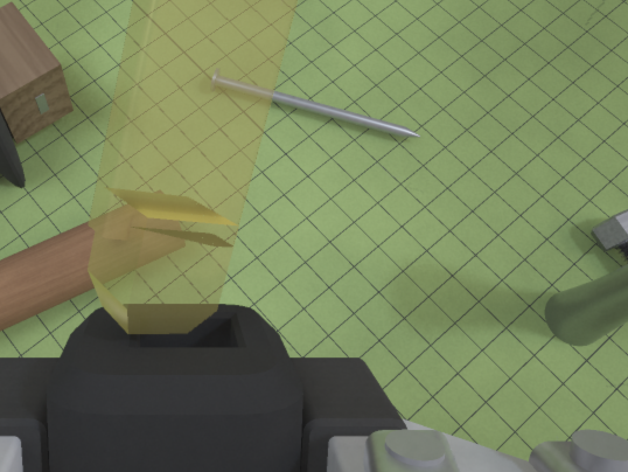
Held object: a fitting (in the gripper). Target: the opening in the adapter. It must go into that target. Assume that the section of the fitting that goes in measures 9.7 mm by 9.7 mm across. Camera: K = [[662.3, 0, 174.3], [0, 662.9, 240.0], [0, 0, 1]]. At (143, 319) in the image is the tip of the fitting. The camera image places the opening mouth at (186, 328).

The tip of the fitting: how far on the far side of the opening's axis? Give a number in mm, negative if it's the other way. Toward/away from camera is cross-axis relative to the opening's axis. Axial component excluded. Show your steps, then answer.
Tip at (143, 319), opening at (186, 328)
Gap along the axis ≈ 1.7 mm
Pushed straight in, it lands at (144, 335)
Its miss has a component of 6.9 px toward the camera
Scale that way ≈ 3.26 px/mm
Offset = 6.9 / 3.26 = 2.1 mm
=> -2.1
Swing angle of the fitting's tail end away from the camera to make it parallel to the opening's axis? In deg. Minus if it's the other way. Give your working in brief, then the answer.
If it were straight, the fitting would be seen about 72° from end-on
It's seen about 68° from end-on
Its tail end leans 72 - 68 = 4° toward the camera, so its tip points away from the camera
=> +4
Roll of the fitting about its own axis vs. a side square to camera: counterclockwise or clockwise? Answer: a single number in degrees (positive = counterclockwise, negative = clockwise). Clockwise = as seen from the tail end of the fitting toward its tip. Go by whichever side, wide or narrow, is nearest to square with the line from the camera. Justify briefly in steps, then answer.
Across its tip, its midline runs from (114, 319) to (171, 319)
Square to the camera, that would run from (112, 312) to (175, 326)
So it's rolled about 31° counterclockwise
=> +31
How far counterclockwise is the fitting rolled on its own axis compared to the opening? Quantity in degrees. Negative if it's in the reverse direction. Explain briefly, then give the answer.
Across its tip, its midline runs from (114, 319) to (171, 319)
Matched to the opening, that would run from (111, 312) to (175, 326)
So it's rolled about 29° counterclockwise
=> +29
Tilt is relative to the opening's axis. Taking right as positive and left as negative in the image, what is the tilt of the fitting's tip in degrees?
-13°
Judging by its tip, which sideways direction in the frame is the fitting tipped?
Left
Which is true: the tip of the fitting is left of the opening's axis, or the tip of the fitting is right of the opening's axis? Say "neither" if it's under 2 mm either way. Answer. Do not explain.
Left
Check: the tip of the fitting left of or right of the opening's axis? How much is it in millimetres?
Left, 4.3 mm
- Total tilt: 13 degrees
